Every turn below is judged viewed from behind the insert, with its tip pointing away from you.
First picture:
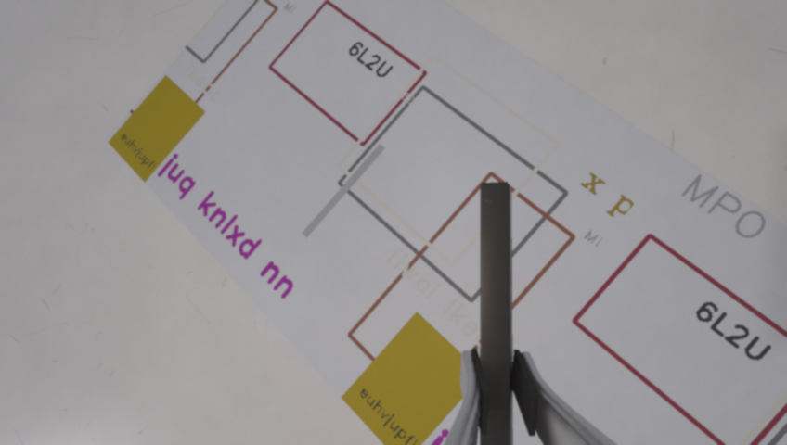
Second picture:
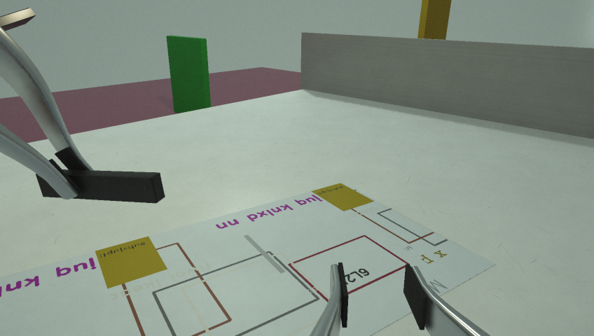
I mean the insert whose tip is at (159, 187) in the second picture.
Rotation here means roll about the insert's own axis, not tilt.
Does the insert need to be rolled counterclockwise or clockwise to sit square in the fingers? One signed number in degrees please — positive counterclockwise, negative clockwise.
-14
